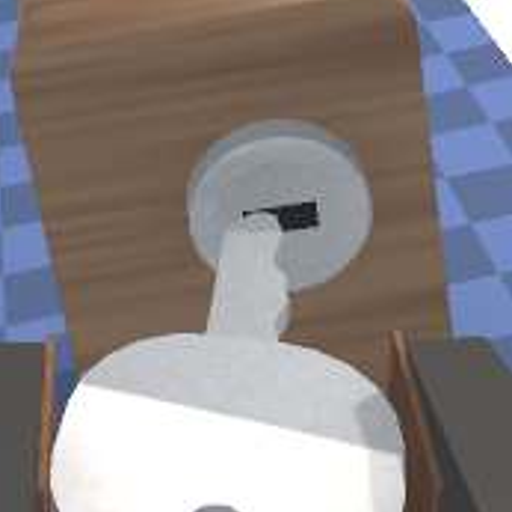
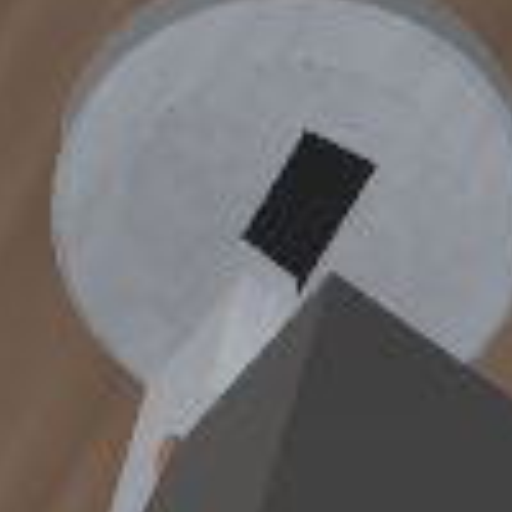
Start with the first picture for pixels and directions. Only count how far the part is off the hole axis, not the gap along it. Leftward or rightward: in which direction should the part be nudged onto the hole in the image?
Rightward
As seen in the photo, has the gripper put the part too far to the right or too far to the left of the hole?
It has put it too far to the left.
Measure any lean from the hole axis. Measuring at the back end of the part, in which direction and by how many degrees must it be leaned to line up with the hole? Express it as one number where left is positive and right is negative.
-9.8°
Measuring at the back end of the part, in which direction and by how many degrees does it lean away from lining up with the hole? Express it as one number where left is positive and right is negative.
+9.8°
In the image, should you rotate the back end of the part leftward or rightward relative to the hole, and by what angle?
Rightward, 9.8°
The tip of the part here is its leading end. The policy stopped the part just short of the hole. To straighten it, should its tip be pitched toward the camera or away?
Its tip should be pitched toward the camera.
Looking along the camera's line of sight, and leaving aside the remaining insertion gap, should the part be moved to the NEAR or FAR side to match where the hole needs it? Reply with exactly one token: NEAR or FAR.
FAR
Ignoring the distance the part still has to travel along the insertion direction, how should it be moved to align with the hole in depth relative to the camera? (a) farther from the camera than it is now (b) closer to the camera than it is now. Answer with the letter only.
a
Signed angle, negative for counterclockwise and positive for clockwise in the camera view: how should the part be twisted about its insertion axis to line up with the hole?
-9.8°
